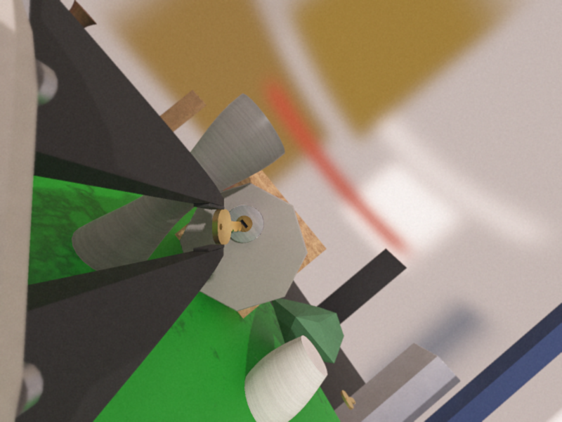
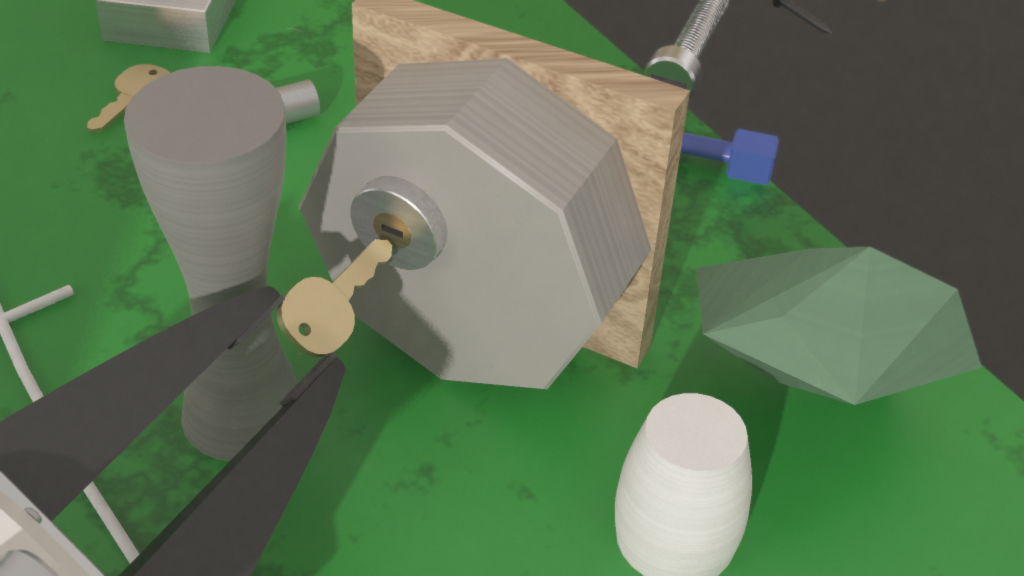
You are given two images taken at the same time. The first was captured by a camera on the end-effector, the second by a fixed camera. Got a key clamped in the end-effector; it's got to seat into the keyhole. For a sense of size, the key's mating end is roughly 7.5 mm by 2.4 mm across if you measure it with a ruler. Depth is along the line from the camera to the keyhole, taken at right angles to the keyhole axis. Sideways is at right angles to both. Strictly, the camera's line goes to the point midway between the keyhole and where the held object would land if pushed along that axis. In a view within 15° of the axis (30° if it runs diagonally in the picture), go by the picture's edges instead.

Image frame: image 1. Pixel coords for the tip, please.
[240, 226]
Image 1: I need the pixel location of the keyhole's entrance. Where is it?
[244, 223]
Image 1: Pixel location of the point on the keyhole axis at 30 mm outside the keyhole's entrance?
[235, 224]
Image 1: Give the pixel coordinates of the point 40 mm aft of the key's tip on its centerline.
[219, 226]
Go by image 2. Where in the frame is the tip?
[388, 244]
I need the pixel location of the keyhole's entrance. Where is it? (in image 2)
[392, 230]
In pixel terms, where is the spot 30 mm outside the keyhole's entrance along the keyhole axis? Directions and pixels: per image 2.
[340, 289]
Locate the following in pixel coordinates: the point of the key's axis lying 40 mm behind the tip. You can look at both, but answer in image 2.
[308, 325]
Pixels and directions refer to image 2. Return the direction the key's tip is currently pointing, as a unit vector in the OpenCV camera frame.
[0.53, -0.61, 0.59]
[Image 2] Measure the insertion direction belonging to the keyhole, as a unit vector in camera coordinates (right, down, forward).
[0.46, -0.60, 0.65]
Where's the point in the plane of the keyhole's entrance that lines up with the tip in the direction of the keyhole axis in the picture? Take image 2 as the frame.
[392, 239]
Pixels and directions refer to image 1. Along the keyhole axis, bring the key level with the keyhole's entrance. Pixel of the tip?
[240, 226]
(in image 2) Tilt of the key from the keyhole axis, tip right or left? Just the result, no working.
Right
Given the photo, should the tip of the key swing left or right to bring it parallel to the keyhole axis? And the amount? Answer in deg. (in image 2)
Left, 3°
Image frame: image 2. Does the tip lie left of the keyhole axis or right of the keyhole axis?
Right
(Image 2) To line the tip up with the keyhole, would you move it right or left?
Left
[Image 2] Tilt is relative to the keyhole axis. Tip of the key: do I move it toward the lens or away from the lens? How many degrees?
Away from the lens, 5°
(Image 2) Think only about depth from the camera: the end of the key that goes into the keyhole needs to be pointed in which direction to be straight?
Away from the camera
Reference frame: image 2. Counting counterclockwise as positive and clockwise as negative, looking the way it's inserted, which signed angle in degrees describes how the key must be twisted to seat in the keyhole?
39°
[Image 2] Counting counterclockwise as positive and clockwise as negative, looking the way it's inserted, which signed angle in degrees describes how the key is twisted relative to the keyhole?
-39°
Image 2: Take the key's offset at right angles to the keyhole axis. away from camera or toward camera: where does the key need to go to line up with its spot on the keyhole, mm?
toward camera, 3.0 mm
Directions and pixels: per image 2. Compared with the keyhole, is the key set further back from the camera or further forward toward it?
Further back
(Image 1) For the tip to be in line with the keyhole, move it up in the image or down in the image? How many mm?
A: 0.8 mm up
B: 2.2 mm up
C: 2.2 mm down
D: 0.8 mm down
B
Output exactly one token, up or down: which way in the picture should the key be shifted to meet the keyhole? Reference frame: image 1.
up
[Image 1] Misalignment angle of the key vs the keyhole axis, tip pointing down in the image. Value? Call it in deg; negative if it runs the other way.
2
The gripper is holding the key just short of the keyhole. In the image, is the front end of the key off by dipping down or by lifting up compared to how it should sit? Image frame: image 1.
down
